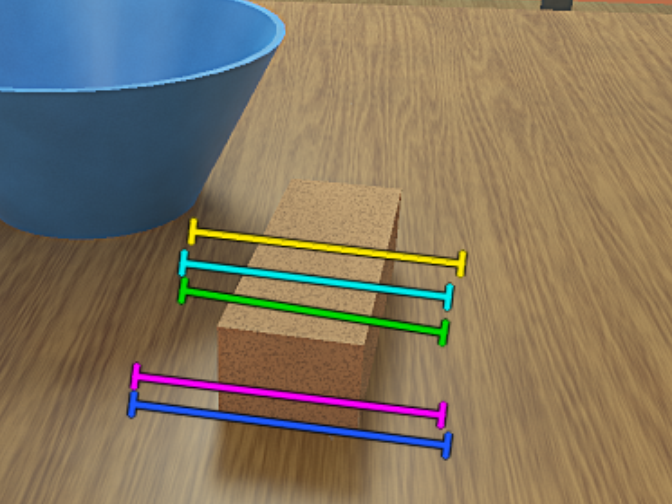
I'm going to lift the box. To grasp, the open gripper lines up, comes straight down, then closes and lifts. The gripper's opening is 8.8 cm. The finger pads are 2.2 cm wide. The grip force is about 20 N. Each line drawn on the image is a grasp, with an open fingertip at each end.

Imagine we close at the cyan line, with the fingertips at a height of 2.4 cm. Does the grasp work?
Yes.
